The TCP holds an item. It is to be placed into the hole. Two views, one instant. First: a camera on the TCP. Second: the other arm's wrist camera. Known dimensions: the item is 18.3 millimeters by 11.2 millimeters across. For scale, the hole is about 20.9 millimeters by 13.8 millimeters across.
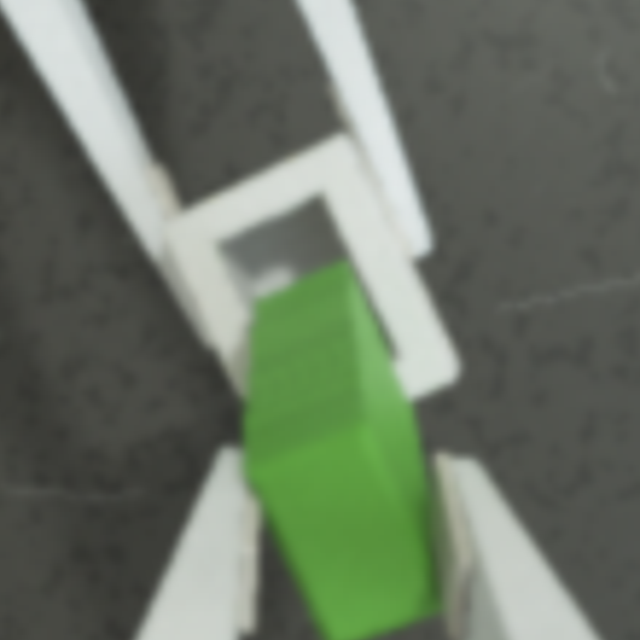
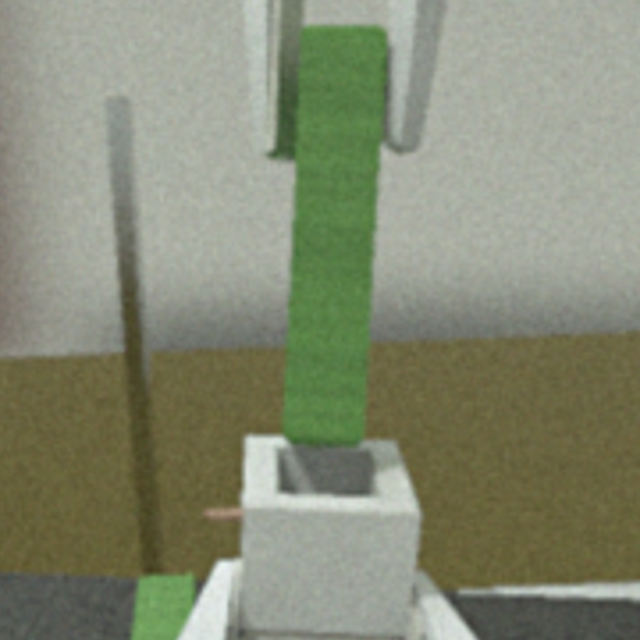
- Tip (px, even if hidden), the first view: (332, 349)
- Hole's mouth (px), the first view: (305, 301)
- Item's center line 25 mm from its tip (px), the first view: (338, 424)
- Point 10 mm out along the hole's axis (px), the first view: (296, 306)
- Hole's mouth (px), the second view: (326, 470)
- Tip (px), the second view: (320, 442)
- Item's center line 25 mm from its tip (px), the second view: (330, 266)
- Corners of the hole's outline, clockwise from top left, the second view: (277, 445), (368, 449), (381, 497), (279, 493)
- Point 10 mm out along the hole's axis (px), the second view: (331, 401)
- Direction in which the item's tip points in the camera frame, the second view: [-0.04, 0.98, 0.18]
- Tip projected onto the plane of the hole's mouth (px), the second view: (319, 456)
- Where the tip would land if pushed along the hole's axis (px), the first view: (333, 347)
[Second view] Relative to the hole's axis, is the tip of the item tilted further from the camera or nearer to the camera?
Nearer
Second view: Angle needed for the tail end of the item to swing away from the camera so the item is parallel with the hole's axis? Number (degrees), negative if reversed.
-14
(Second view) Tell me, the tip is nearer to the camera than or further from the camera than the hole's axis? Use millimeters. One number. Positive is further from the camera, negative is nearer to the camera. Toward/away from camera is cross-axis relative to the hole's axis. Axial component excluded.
6.1
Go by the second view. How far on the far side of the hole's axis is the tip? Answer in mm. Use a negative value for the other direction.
6.1
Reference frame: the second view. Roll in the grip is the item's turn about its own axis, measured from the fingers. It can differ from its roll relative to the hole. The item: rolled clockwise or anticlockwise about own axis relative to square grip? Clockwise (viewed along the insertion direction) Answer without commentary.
Anticlockwise
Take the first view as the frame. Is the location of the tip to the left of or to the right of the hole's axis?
Right
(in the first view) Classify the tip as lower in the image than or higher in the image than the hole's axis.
Lower
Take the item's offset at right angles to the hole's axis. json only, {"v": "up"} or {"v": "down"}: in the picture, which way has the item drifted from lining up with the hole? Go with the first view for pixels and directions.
{"v": "down"}
